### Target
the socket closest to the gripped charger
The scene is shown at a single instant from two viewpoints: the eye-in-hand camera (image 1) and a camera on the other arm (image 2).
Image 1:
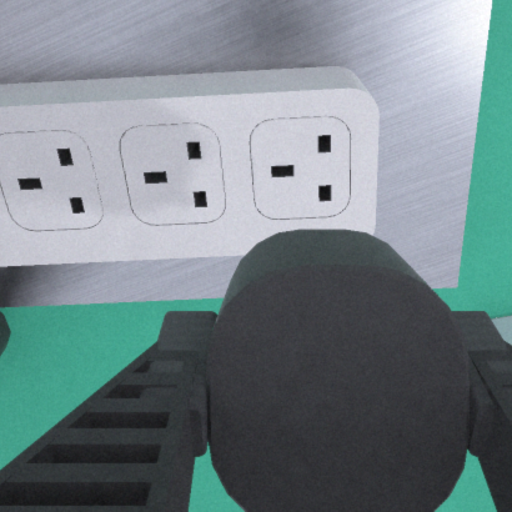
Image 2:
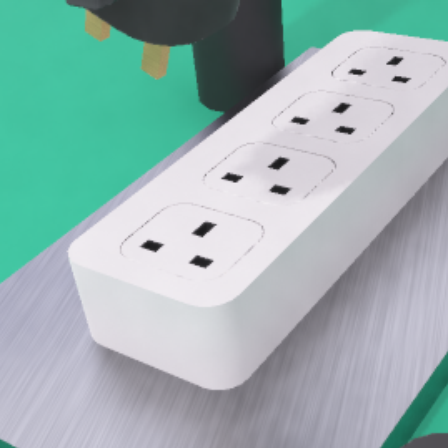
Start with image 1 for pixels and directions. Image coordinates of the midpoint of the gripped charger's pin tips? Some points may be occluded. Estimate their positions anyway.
(317, 302)
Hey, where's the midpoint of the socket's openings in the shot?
(301, 170)
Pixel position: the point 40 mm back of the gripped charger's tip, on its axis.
(334, 387)
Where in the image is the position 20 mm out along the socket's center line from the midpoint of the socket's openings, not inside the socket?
(304, 194)
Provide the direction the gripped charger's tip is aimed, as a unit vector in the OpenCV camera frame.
[0.03, -0.01, 1.00]
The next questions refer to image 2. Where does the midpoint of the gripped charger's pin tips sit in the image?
(145, 42)
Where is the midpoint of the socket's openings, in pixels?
(191, 239)
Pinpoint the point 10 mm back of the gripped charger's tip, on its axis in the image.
(149, 11)
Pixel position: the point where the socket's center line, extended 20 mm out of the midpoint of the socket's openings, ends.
(184, 190)
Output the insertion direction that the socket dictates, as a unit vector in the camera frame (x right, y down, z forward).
[0.11, 0.70, 0.71]
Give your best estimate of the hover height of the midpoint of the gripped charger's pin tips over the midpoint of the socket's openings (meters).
0.069 m
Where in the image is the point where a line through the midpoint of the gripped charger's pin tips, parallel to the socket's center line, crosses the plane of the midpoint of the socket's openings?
(178, 235)
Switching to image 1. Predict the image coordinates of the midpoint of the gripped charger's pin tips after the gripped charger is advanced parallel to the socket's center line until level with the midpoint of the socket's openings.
(301, 183)
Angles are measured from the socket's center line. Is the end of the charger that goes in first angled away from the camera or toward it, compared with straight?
away
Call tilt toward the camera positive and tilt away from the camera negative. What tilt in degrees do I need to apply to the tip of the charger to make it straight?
+21°
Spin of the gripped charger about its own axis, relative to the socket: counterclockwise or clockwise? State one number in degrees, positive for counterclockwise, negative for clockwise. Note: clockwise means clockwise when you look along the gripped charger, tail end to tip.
-2
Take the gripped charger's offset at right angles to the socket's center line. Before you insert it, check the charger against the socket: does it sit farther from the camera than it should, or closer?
Farther
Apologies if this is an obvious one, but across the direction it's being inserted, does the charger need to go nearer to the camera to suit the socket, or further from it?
nearer
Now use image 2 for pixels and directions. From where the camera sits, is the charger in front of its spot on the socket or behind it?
behind
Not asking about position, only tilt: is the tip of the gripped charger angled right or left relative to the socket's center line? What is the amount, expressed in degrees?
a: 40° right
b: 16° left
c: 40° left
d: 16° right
b
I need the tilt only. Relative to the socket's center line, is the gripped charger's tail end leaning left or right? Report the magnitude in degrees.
right, 16°
